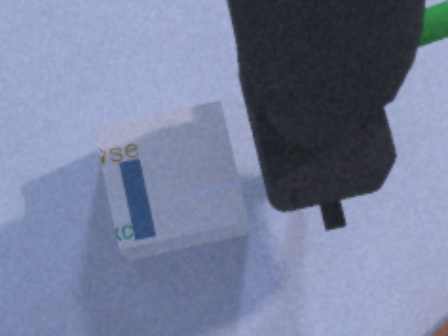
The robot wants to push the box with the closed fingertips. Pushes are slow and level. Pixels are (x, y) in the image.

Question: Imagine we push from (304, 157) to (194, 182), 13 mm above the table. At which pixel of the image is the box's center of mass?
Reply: (173, 182)

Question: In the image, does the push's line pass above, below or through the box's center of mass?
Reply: Through it

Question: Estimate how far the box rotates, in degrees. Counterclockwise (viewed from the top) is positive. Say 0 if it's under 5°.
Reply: 0
